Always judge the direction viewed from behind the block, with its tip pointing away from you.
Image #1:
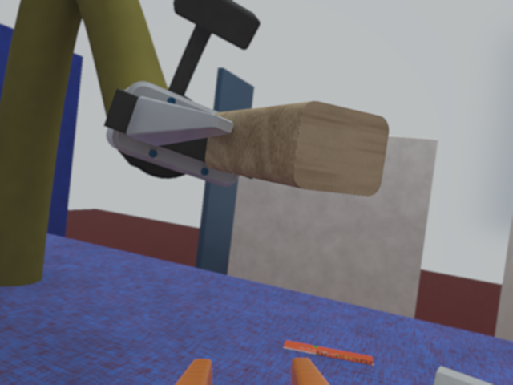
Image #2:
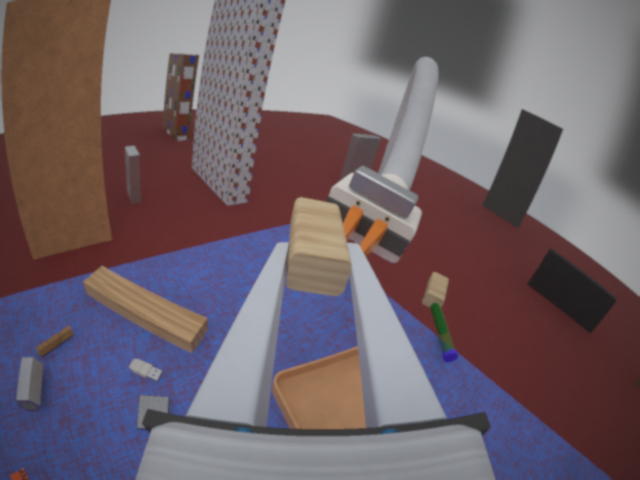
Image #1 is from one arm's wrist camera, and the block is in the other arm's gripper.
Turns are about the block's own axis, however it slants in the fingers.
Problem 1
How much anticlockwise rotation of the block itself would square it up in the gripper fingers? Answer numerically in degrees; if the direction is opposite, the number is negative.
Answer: 12

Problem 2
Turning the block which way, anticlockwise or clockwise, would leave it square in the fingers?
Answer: anticlockwise
